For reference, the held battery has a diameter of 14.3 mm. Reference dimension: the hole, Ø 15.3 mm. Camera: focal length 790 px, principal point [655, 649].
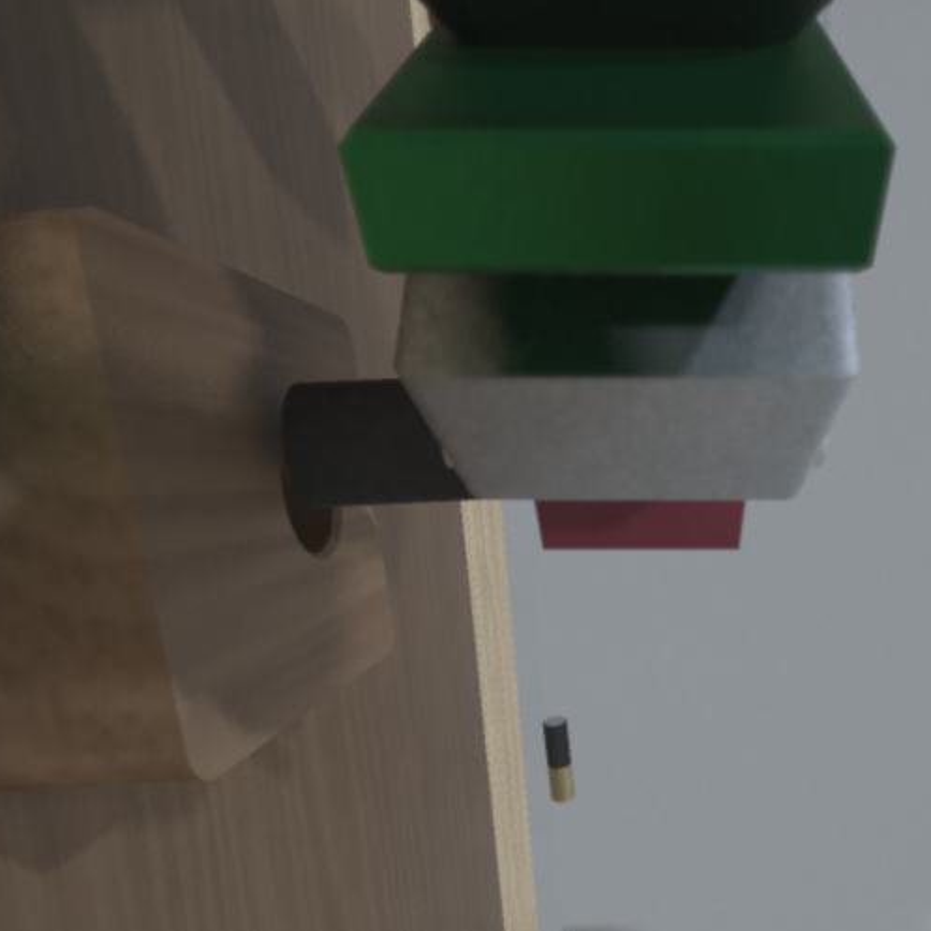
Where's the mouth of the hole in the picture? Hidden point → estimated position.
[314, 492]
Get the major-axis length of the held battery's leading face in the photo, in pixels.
127 px
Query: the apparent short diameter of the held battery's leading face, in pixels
44 px
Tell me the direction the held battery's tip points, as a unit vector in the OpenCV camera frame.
[-1.00, 0.06, -0.04]
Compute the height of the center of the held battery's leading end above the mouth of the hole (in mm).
2.3 mm
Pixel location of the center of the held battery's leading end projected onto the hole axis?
[332, 491]
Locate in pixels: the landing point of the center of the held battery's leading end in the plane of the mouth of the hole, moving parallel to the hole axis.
[285, 447]
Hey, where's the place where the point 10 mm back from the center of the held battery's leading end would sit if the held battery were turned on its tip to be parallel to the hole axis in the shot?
[389, 441]
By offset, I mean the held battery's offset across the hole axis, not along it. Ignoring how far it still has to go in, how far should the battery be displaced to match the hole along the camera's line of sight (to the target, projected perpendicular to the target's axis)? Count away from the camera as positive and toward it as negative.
+5.7 mm
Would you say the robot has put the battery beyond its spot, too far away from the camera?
No
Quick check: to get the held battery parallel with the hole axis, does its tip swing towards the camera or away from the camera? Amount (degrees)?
Away, 3°
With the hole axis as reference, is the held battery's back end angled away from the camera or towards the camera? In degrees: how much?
Away, 3°
